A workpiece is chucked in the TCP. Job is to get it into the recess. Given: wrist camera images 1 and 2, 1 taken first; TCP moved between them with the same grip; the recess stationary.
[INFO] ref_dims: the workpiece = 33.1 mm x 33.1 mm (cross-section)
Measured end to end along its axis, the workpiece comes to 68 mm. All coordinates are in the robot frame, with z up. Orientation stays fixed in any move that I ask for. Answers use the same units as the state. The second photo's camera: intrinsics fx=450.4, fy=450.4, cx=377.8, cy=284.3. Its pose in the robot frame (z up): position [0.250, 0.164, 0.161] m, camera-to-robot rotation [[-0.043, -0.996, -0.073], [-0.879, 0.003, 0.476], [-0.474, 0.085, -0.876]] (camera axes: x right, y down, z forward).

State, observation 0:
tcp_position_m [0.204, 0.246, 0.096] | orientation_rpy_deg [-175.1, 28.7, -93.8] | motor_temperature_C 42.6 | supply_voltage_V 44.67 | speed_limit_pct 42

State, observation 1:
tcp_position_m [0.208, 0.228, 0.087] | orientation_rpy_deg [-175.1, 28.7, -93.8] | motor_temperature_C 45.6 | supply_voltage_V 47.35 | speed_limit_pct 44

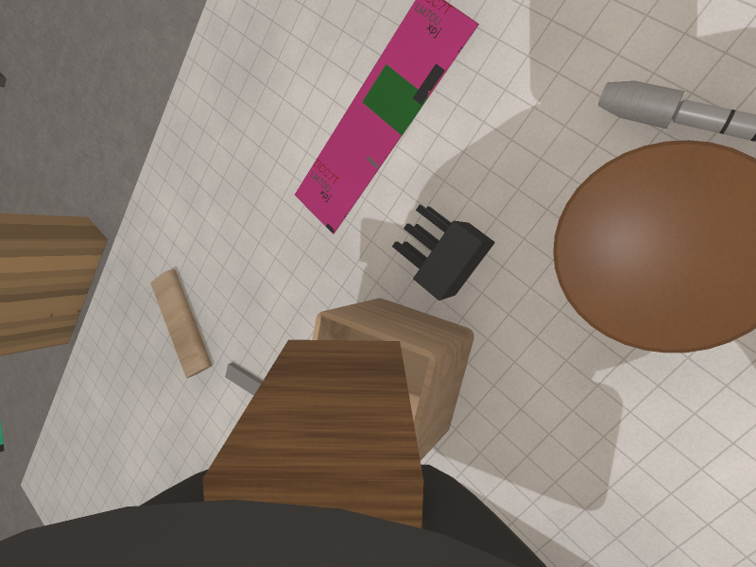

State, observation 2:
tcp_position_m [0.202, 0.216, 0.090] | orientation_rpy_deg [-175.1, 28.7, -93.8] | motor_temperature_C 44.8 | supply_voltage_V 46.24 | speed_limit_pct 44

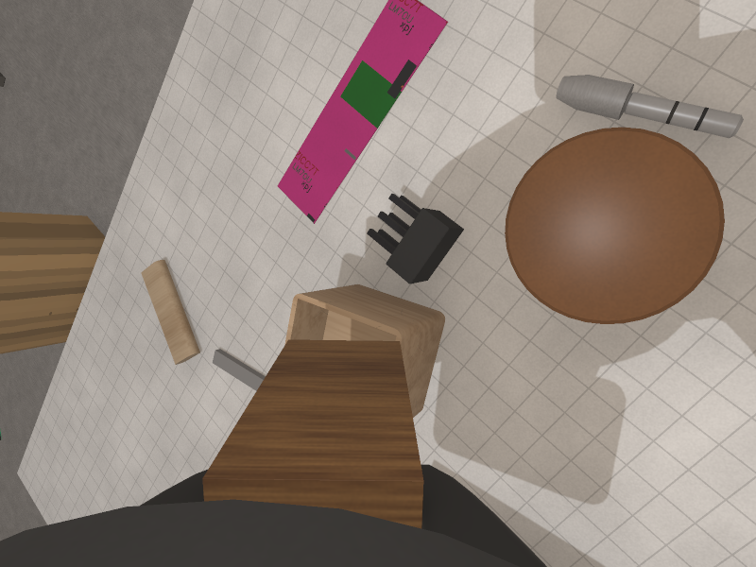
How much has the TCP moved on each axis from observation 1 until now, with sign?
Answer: [-0.006, -0.012, 0.003]
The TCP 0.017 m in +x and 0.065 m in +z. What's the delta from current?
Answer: [0.017, 0.000, 0.065]
